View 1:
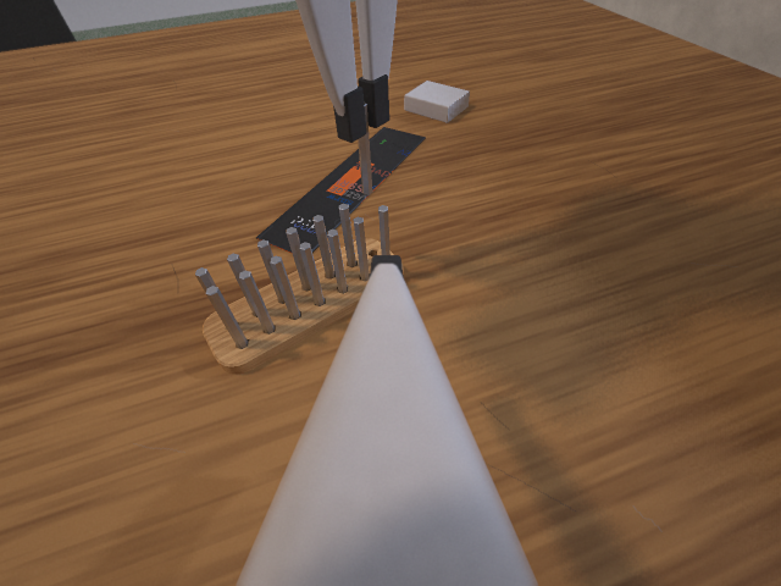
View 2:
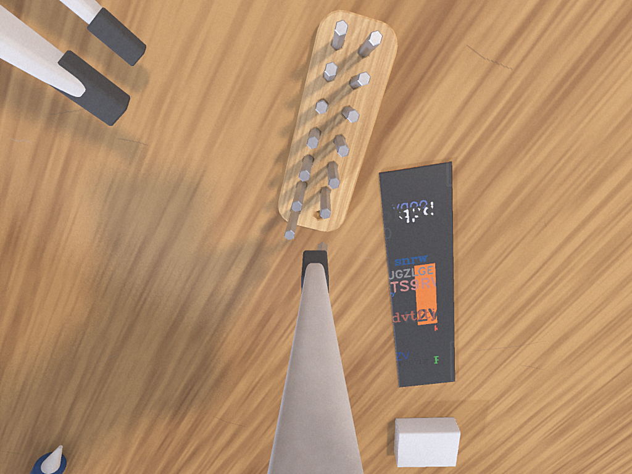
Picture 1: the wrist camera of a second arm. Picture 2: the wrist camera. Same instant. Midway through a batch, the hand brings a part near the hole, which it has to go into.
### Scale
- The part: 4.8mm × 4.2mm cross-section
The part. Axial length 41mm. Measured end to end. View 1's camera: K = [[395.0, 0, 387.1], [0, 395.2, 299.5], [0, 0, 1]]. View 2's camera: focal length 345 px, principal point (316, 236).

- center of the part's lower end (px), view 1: (367, 192)
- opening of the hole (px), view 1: (372, 252)
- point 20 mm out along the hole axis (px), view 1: (370, 222)
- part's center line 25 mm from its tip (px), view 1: (363, 142)
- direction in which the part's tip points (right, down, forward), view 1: [0.02, 0.60, 0.80]
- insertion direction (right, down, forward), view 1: [0.04, 0.64, 0.77]
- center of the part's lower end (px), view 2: (322, 246)
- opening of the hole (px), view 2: (318, 215)
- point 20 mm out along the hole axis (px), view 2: (317, 229)
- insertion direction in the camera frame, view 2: [0.02, -0.38, 0.93]
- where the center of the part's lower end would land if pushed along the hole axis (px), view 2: (322, 219)
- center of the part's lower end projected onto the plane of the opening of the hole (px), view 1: (372, 248)
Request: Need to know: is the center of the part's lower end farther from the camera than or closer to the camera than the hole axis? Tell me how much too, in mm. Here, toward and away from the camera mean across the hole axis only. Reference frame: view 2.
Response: farther, 2.4 mm
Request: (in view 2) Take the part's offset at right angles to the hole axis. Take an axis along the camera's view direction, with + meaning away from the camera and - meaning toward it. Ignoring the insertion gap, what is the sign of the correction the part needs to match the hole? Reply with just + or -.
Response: -
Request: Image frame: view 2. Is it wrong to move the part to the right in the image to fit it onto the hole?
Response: Yes
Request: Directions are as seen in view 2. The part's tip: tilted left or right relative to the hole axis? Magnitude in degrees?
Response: Can't tell exactly from this view: somewhere between 27° left and 9° right. I'd look again from closer, or from another side.
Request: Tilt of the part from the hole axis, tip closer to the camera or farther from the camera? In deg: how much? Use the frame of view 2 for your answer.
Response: Unclear from this view: probably between 3° closer and 35° farther. I'd look again from closer, or from another side.
